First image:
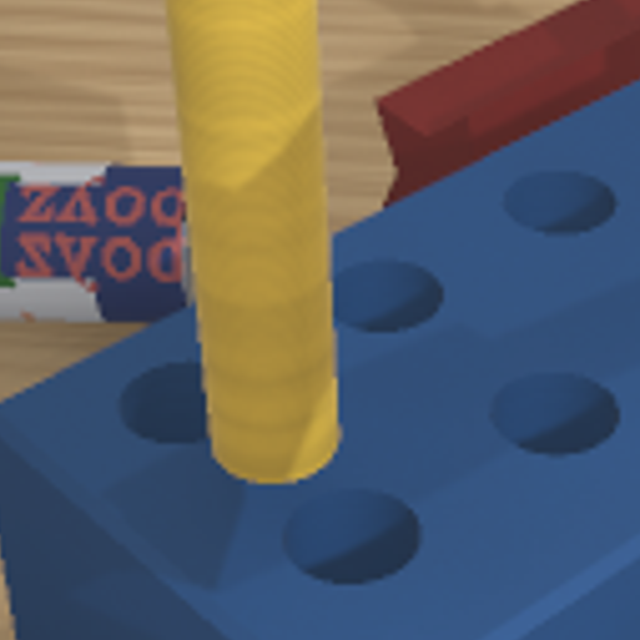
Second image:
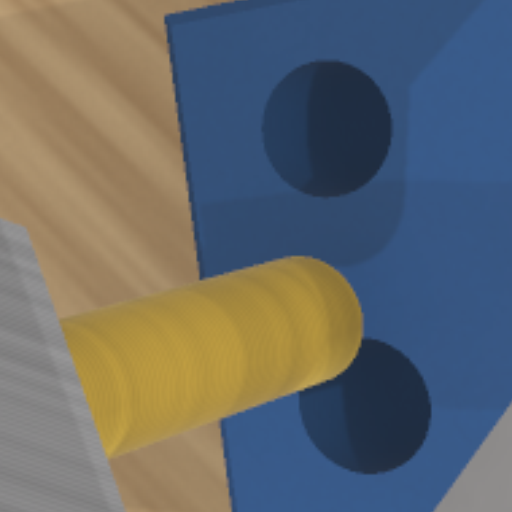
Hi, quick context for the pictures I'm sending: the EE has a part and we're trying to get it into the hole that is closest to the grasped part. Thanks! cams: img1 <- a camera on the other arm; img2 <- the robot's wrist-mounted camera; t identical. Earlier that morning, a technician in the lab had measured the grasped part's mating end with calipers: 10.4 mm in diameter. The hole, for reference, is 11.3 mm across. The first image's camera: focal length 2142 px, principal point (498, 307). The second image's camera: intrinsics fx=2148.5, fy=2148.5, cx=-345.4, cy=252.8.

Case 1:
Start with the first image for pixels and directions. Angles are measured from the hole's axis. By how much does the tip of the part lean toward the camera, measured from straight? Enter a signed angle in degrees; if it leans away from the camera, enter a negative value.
-3°
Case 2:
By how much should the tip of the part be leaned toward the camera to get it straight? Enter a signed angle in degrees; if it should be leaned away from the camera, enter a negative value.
3°
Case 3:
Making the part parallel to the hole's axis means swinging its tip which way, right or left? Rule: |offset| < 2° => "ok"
ok
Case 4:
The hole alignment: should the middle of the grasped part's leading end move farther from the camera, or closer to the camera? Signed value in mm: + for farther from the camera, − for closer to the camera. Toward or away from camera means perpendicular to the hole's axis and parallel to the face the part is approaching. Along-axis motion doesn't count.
-5.5
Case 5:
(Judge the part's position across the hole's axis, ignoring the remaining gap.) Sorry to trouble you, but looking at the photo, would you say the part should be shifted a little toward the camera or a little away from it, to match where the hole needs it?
toward
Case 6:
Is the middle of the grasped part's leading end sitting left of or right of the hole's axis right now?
Left
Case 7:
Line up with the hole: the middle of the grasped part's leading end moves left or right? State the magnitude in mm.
Right, 5.7 mm
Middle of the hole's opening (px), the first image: (352, 535)
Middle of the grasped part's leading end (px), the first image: (275, 438)
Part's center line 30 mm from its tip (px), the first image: (251, 139)
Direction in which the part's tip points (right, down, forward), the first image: [-0.01, 0.76, 0.65]
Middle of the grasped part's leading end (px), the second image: (302, 320)
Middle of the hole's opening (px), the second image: (363, 405)
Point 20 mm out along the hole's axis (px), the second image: (248, 441)
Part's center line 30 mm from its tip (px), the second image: (97, 384)
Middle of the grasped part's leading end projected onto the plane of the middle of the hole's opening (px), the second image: (335, 312)
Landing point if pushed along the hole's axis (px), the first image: (279, 494)
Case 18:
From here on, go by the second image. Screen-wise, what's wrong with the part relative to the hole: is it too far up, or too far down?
It's too far up on the screen.
